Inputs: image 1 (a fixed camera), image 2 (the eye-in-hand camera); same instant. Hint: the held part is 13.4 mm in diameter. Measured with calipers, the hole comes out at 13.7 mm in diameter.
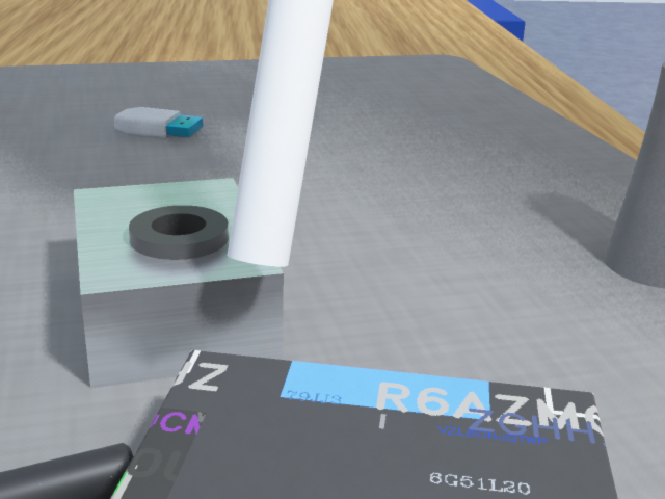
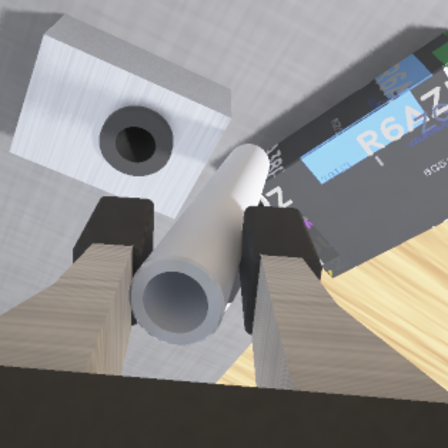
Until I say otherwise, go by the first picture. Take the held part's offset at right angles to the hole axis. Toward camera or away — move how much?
32.7 mm away from the camera.
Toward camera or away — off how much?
32.7 mm toward the camera.
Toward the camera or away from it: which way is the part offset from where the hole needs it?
Toward
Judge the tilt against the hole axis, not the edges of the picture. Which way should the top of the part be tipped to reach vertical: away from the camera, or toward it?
toward
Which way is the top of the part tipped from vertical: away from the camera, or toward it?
away
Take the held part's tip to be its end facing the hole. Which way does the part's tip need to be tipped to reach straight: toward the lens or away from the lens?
Away from the lens, by 18°.
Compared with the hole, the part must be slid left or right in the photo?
Left
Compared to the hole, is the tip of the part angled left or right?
Left.
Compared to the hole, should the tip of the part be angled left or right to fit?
Right.
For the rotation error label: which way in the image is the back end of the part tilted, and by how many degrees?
Right, 11°
